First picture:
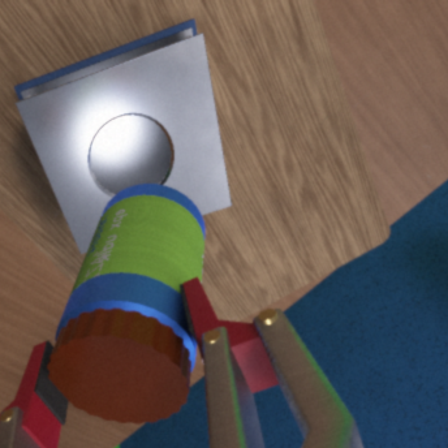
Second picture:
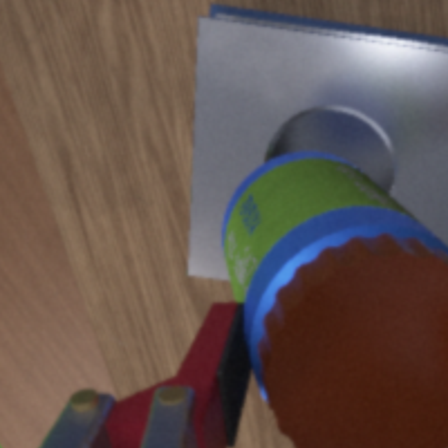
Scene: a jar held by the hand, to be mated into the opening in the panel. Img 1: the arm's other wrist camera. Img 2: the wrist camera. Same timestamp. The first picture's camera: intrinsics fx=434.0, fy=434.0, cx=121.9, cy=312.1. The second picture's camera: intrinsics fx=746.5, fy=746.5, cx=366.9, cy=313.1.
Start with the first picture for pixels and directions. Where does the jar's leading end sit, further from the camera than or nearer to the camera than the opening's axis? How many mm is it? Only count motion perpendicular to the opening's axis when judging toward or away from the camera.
3.1 mm further
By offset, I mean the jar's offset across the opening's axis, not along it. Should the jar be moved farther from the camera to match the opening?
No
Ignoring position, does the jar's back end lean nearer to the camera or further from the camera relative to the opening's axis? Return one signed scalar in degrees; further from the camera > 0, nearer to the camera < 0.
2
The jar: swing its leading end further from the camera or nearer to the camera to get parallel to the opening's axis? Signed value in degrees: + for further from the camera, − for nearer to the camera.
2
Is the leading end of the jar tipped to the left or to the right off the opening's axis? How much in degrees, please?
16° right
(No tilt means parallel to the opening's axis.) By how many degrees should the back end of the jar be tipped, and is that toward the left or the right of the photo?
16°, toward the right.
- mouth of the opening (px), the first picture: [131, 159]
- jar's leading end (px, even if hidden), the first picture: [152, 229]
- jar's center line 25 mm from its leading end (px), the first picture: [145, 261]
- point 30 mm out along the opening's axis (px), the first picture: [136, 176]
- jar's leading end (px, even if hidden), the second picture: [306, 233]
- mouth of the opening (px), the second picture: [330, 175]
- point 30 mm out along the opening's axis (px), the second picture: [324, 192]
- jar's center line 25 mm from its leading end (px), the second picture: [321, 260]
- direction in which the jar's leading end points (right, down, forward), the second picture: [-0.25, -0.38, 0.89]
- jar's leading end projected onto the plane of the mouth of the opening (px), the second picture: [331, 167]
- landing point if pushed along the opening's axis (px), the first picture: [132, 164]
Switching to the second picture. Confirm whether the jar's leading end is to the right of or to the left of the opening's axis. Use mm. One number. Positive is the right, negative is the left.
0.3
